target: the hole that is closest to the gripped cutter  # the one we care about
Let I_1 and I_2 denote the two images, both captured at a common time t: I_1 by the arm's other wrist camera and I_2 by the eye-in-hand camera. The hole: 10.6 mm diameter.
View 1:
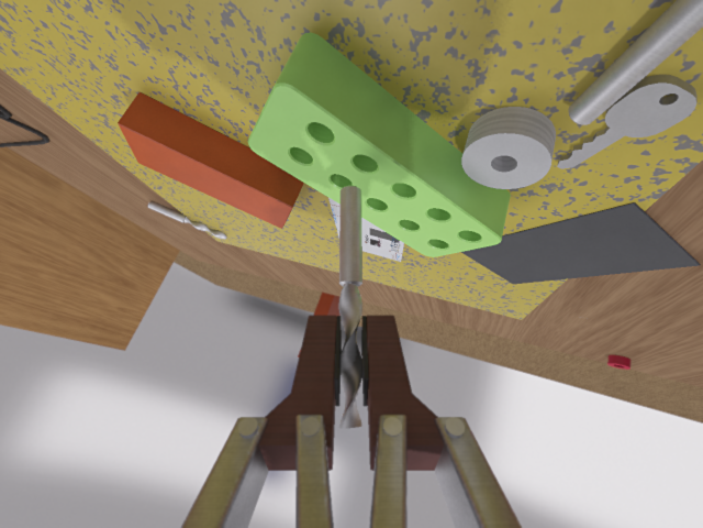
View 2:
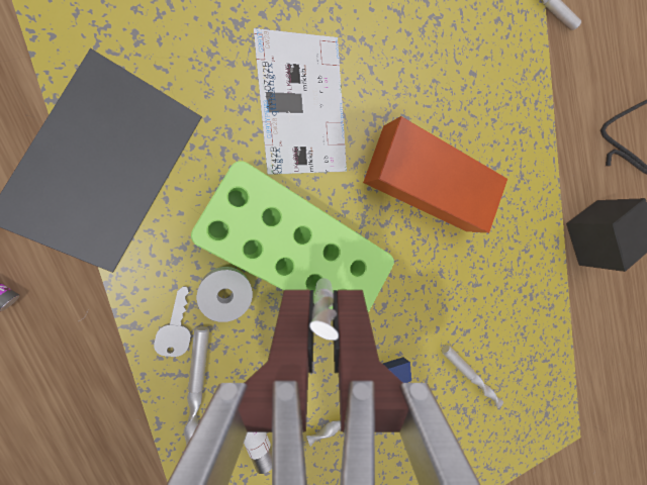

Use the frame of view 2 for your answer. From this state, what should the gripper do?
Swing the gripped cutter's rear end 19° right and 4° down in the image, pivoting on its leading end. Move the gripped cutter 1.7 mm left and 1.0 mm down in the image. Then slide it straight in.

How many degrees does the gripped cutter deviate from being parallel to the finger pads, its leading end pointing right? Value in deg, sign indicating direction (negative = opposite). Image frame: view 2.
0
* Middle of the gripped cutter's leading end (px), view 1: [350, 189]
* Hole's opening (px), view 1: [364, 164]
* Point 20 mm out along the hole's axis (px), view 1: [348, 206]
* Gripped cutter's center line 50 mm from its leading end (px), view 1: [350, 318]
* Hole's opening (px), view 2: [314, 283]
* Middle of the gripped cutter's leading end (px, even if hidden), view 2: [323, 285]
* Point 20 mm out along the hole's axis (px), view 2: [325, 290]
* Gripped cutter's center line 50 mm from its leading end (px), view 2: [324, 304]
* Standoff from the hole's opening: 11.9 mm
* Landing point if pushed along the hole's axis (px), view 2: [317, 281]
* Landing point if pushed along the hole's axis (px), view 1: [360, 165]
